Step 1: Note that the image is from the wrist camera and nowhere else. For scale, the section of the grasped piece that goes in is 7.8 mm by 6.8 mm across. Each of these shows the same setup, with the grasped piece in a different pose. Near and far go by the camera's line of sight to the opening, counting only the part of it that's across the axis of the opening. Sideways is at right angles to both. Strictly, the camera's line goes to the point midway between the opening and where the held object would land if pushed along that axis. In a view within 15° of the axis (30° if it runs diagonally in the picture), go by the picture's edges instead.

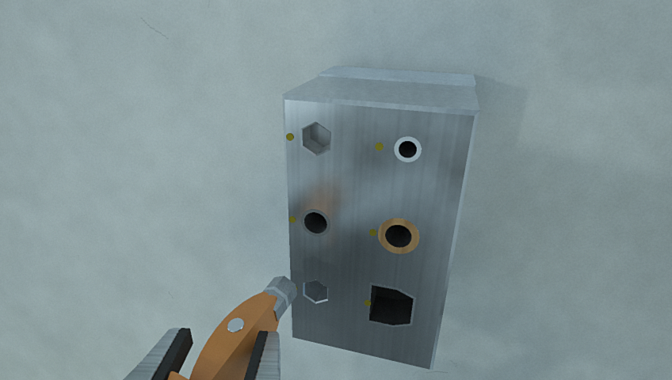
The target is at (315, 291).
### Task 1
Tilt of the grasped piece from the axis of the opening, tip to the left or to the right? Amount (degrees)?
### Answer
Right, 7 degrees
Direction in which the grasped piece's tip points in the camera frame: [0.46, -0.53, 0.71]
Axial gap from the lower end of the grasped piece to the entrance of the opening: 11.6 mm

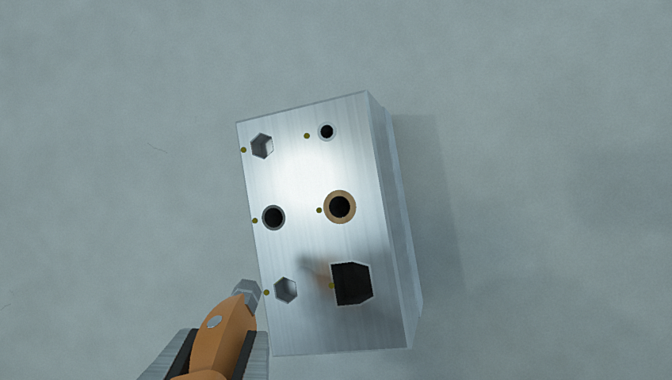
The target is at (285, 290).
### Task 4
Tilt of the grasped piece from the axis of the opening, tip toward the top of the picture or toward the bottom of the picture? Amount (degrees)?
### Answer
Up, 27 degrees
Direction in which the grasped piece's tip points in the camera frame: [0.05, -0.43, 0.90]
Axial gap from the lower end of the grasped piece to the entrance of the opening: 21.2 mm

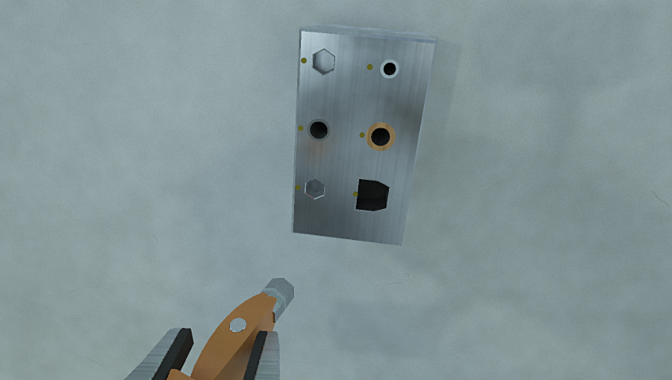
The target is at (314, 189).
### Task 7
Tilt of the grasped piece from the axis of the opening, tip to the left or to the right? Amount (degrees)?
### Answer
Right, 16 degrees
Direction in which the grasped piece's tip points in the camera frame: [0.43, -0.49, 0.75]
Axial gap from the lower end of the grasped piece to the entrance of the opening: 56.5 mm

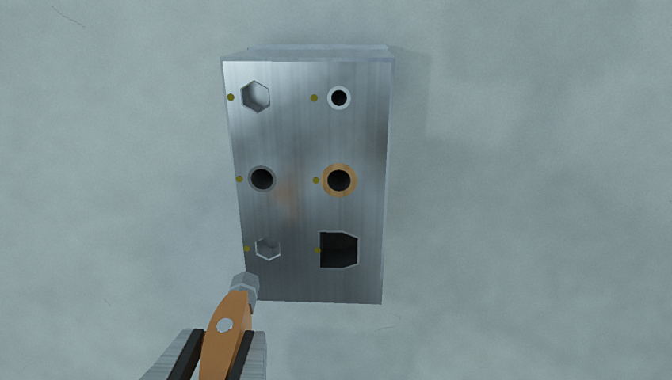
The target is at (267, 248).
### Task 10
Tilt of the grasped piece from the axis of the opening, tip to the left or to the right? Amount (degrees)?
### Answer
Left, 6 degrees
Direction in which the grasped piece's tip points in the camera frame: [0.03, -0.58, 0.82]
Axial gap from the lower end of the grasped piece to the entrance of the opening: 20.0 mm

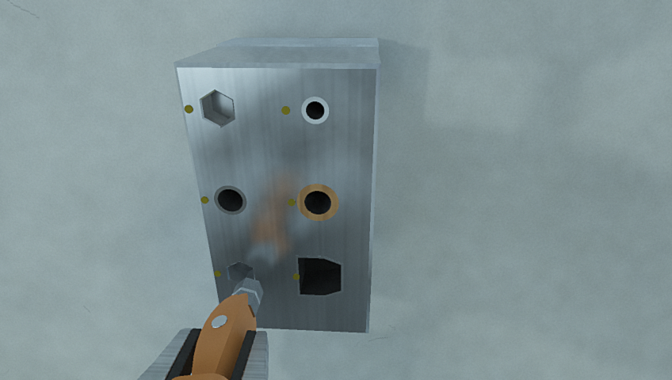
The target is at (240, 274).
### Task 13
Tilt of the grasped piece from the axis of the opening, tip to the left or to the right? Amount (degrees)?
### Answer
0 degrees
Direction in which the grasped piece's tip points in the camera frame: [0.06, -0.45, 0.89]
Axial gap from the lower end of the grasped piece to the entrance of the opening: 5.0 mm

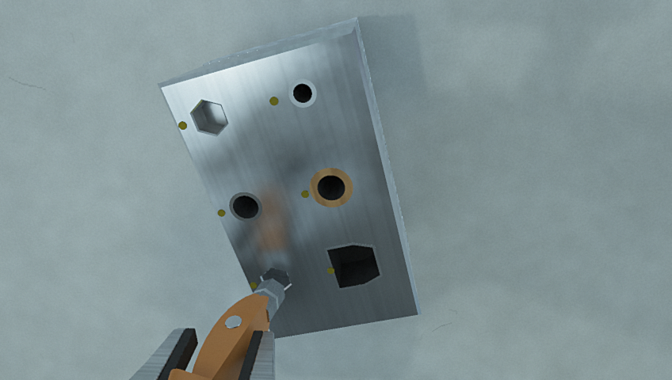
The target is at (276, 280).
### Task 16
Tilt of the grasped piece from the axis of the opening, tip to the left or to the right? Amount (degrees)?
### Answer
Right, 14 degrees
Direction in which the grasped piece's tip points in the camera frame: [0.31, -0.45, 0.84]
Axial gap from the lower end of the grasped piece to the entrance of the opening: 3.5 mm

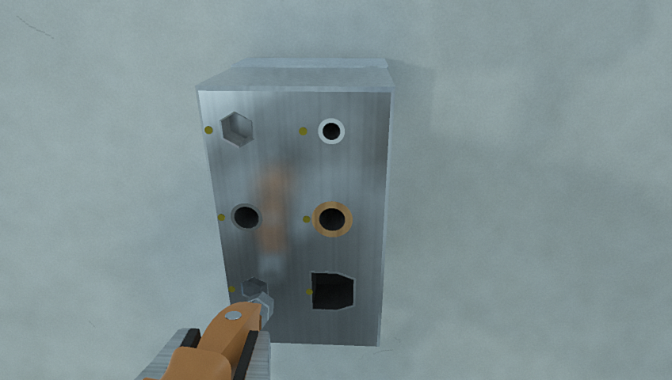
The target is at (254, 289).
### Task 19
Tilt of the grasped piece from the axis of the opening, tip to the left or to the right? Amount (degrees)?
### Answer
Right, 12 degrees
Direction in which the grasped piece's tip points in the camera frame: [0.19, -0.18, 0.97]
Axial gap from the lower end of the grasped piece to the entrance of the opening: 5.8 mm

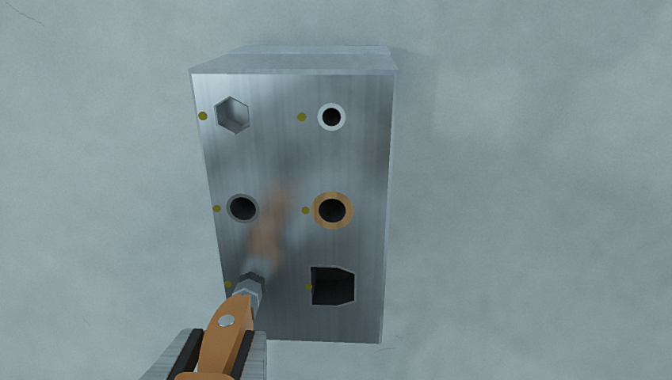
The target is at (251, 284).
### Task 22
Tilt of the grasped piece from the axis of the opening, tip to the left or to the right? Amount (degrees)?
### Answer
0 degrees
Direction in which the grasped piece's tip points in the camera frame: [0.05, -0.43, 0.90]
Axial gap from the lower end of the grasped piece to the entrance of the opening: 2.0 mm
